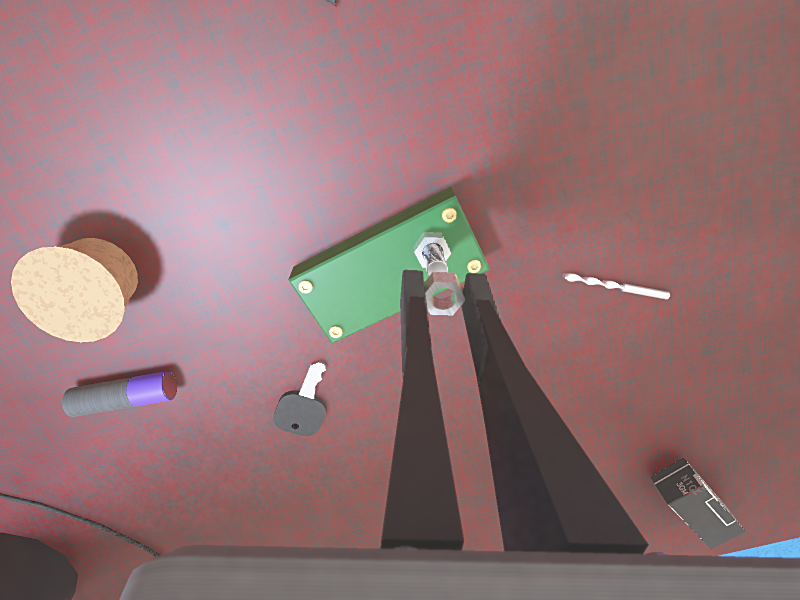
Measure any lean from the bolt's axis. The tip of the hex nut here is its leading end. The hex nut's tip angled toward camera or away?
toward
